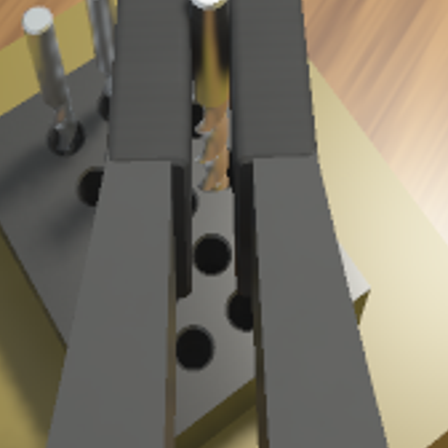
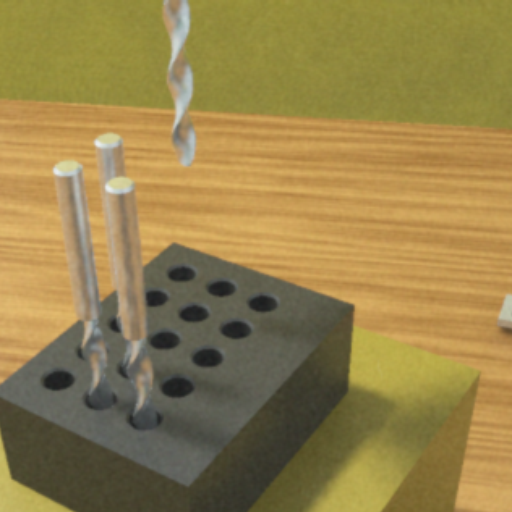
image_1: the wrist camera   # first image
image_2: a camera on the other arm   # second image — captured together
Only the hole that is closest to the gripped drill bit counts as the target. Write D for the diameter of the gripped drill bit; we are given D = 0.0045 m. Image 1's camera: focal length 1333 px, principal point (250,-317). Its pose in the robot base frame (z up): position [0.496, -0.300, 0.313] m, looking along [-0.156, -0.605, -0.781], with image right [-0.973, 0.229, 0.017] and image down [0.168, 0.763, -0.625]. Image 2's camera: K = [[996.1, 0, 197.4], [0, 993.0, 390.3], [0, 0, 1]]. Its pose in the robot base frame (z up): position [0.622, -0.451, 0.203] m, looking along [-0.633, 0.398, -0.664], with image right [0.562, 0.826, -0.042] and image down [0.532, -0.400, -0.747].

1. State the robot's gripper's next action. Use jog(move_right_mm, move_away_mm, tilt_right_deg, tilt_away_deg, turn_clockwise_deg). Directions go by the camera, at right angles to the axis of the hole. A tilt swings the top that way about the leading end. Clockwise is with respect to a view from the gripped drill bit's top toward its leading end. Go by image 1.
jog(-0.4, -0.1, 0, 0, 0)
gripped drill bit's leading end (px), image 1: (212,185)
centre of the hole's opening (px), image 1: (211,254)
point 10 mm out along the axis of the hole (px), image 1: (211,236)
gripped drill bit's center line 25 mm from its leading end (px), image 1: (211,121)
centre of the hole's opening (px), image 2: (194,312)
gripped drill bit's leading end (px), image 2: (184,160)
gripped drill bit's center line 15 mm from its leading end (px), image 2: (180,82)
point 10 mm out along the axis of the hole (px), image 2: (192,271)
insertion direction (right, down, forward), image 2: [0.04, 0.75, 0.66]
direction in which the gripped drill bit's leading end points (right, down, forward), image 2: [0.04, 0.75, 0.66]
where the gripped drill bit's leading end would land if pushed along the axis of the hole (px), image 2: (193,311)
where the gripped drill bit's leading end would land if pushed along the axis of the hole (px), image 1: (213,253)
